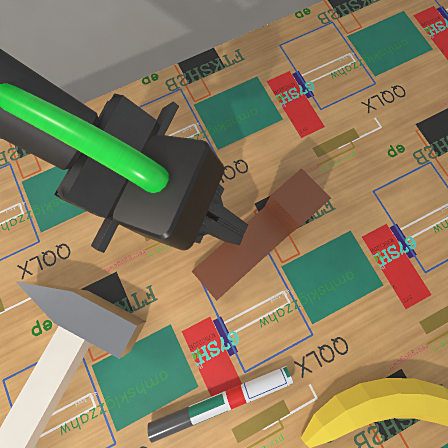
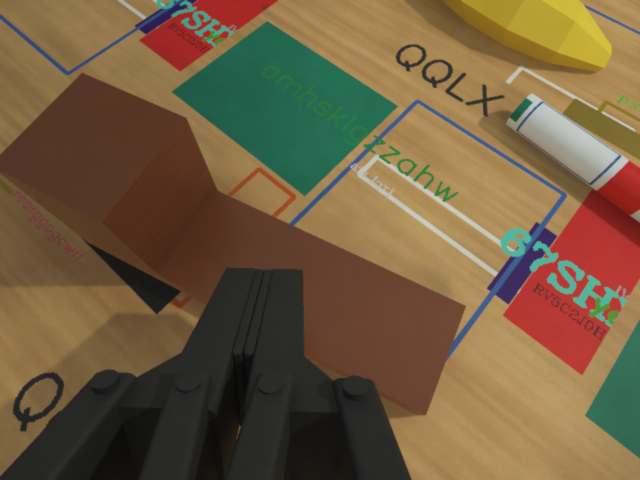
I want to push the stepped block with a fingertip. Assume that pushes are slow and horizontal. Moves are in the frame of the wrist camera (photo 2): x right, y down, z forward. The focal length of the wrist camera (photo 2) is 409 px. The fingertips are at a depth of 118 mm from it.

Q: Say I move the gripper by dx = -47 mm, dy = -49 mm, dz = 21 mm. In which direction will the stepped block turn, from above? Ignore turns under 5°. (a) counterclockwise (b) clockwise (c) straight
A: c

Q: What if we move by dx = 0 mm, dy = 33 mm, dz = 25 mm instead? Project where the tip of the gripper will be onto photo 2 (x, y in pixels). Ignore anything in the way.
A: (275, 384)

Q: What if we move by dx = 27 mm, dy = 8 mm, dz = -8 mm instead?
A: (361, 336)

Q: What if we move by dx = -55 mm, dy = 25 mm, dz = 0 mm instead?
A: (77, 390)

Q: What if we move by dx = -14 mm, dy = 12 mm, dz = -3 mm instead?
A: (213, 347)
